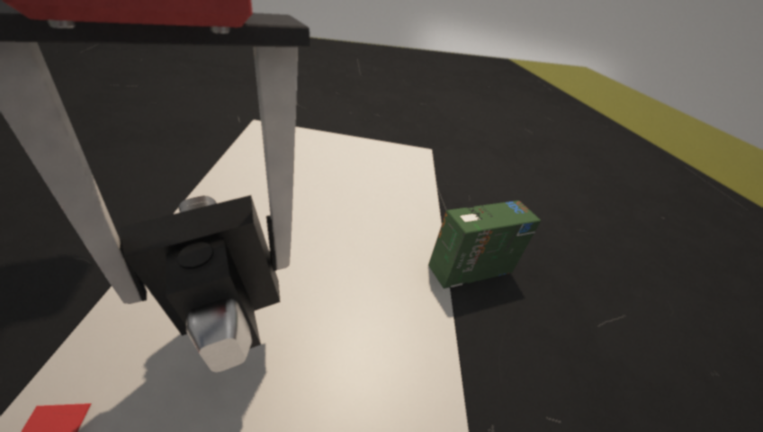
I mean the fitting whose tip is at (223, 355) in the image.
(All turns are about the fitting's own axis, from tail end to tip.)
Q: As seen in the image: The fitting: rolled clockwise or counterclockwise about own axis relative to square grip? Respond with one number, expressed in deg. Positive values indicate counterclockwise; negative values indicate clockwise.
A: 8
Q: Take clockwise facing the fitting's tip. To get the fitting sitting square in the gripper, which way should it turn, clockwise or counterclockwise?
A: clockwise
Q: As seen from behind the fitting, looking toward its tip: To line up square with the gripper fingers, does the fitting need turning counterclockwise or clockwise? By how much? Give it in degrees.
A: counterclockwise, 8°
